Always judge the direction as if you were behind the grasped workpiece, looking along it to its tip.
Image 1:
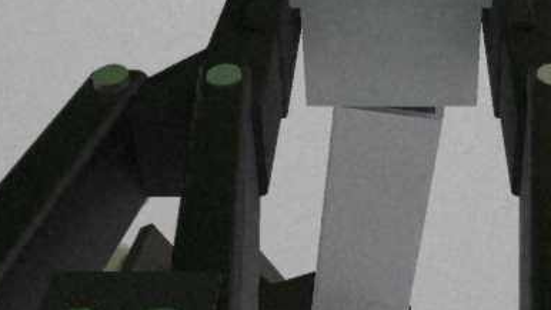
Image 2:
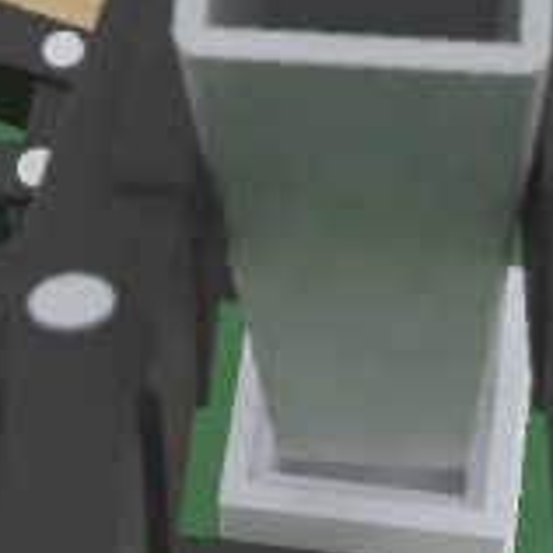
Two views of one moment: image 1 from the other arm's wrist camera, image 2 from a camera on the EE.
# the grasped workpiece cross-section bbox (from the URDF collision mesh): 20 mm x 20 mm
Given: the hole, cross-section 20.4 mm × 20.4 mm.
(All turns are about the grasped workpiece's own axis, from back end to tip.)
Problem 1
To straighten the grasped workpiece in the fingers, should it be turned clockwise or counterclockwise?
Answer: counterclockwise
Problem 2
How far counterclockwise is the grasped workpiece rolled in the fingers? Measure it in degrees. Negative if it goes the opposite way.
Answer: -2.8
